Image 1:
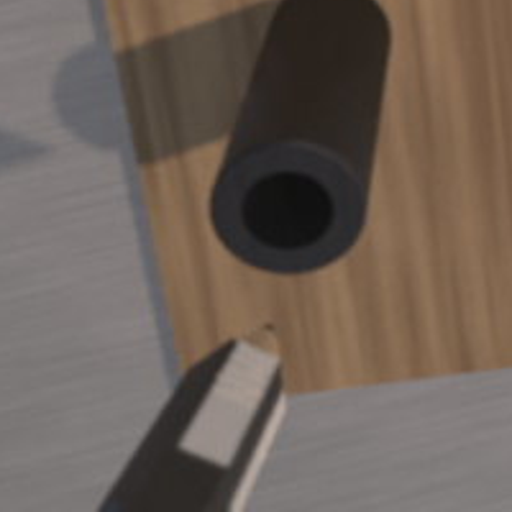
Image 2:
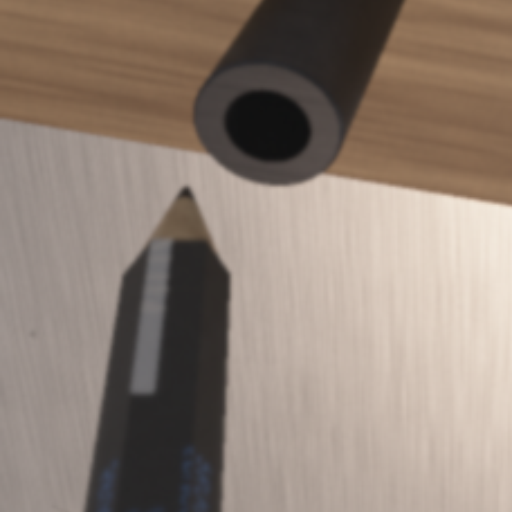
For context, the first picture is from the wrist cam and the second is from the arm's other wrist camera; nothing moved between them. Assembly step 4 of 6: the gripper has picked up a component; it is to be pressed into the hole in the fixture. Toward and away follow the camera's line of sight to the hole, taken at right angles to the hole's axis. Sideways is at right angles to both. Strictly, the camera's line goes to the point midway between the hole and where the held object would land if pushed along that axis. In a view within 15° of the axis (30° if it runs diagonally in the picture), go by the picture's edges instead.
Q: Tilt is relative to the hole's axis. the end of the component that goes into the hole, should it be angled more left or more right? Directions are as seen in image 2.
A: right
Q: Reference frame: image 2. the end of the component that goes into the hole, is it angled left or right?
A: left
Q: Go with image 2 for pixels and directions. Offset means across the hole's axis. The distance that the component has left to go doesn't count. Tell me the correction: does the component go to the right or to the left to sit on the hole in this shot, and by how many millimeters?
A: To the right, 3.9 millimeters
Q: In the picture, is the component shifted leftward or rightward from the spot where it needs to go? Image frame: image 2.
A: It's shifted leftward.
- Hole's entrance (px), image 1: (287, 211)
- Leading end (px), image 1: (269, 328)
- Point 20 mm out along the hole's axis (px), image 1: (258, 330)
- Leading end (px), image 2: (186, 189)
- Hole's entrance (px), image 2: (267, 126)
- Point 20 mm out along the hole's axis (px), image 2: (208, 234)
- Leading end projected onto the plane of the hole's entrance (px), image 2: (230, 116)
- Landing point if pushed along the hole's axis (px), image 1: (289, 244)
